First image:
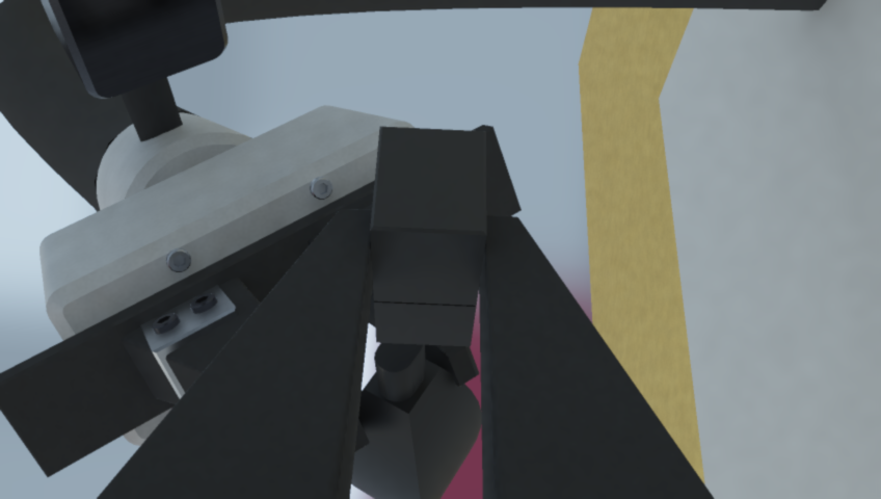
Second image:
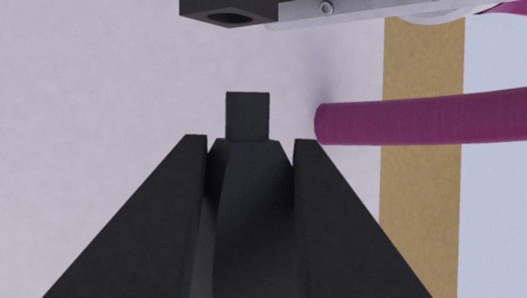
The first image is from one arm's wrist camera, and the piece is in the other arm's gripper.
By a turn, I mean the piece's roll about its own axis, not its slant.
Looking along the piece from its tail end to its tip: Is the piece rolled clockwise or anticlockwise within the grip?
clockwise

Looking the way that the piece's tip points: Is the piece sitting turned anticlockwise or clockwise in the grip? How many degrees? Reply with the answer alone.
25° clockwise

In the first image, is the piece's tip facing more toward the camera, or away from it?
toward

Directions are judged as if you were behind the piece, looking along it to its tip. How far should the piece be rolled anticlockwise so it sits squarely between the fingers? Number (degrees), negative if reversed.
25
